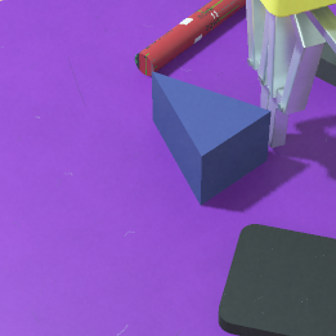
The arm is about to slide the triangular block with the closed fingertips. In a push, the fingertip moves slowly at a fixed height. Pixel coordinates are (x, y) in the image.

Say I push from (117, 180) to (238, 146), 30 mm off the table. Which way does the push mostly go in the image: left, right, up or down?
right

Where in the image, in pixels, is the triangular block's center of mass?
(206, 136)

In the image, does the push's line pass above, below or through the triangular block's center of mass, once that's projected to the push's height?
Below it

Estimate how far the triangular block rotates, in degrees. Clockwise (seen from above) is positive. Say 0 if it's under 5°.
-42
